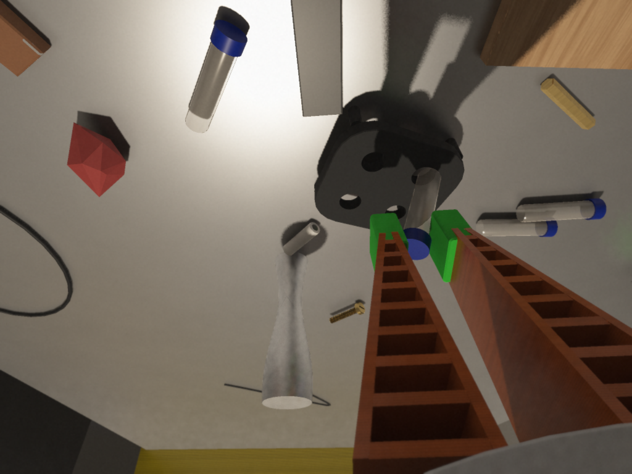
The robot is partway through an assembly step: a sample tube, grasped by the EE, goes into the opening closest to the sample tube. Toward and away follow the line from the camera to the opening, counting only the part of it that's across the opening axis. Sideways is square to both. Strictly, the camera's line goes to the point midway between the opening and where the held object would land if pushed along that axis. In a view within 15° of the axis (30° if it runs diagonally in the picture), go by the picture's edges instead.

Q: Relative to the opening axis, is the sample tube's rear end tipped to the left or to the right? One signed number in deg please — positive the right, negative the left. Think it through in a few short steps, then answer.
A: Tip at (429, 176)
30 mm back along its center line: (417, 227)
If it were straight, that would be at (449, 230)
The difference has a component of 28.5 px to the left
At about 2.88 px/mm, that's 28.5 / 2.88 = 9.9 mm
Its rear end leans asin(9.9 / 30) = 19° that way, so its tip points to the right
Answer: -19
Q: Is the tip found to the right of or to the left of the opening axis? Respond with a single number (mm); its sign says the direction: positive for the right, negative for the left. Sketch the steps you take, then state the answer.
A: Tip at (429, 176), opening at (423, 176)
Gap along the axis ≈ 3.5 mm
Pushed straight in, it lands at (427, 170)
Its miss has a component of 6.0 px to the right
Scale that way ≈ 2.48 px/mm
Offset = 6.0 / 2.48 = 2.4 mm
Answer: 2.4
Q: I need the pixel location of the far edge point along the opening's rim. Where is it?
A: (426, 184)
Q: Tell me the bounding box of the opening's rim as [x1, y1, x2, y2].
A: [411, 167, 435, 185]
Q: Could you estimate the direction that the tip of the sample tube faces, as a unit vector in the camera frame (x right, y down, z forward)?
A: [0.34, -0.73, 0.59]
